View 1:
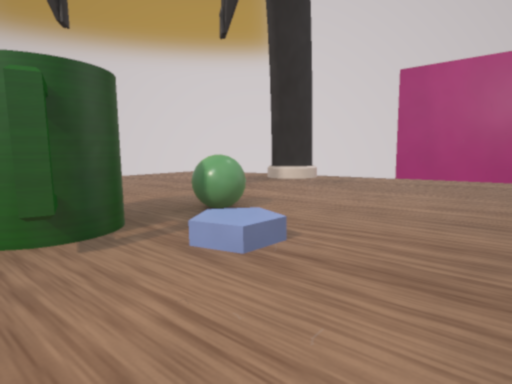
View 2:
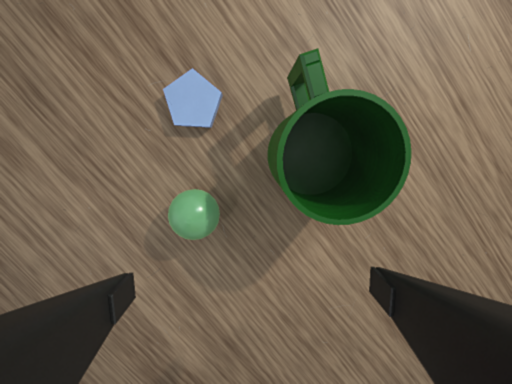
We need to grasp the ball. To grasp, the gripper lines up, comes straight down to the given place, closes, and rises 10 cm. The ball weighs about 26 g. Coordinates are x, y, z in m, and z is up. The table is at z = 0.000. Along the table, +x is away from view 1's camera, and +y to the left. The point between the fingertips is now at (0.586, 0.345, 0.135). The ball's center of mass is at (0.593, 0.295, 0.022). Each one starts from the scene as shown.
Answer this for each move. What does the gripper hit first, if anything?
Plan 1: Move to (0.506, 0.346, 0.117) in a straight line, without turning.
Nothing
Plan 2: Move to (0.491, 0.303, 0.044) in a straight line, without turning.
The mug
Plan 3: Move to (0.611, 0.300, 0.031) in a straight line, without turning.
Nothing
